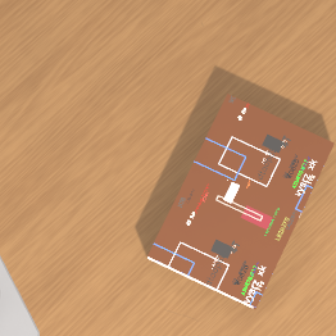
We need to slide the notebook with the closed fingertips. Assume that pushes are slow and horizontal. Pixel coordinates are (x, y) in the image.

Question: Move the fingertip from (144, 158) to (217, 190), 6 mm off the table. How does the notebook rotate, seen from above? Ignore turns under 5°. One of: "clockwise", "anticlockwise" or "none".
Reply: none
